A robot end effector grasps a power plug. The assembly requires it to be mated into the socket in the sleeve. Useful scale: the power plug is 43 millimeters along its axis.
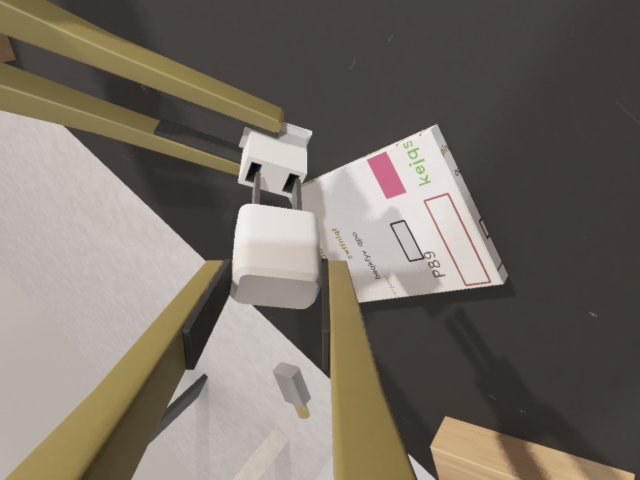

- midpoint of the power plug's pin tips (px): (276, 182)
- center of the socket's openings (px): (272, 178)
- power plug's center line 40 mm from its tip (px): (276, 284)
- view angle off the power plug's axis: 41°
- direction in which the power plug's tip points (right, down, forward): [-0.06, -0.74, 0.67]
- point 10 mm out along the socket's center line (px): (270, 199)
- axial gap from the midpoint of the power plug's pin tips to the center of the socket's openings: 2.8 mm
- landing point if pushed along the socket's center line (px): (277, 176)
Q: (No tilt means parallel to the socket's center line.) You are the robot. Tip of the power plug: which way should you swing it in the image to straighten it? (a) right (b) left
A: a
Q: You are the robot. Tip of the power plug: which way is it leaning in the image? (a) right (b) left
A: b
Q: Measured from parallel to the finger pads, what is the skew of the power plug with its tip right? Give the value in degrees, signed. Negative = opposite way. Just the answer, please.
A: -4
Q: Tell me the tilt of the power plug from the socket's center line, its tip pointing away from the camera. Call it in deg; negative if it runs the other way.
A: -1
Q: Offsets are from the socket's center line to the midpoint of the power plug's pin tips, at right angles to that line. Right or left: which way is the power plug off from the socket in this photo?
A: It's off to the right.
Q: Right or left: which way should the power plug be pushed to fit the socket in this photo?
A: It should be pushed to the left.
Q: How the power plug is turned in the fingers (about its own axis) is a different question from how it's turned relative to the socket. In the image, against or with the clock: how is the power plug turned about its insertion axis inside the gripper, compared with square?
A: with the clock
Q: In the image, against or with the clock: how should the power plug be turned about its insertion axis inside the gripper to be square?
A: against the clock
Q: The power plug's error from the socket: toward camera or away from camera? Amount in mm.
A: Toward camera, 0.9 mm.
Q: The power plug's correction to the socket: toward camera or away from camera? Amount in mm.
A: Away from camera, 0.9 mm.
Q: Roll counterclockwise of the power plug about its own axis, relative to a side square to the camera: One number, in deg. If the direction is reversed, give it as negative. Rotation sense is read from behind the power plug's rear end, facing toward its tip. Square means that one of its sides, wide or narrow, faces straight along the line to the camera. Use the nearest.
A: -11
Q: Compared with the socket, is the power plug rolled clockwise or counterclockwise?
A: counterclockwise
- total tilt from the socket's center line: 2°
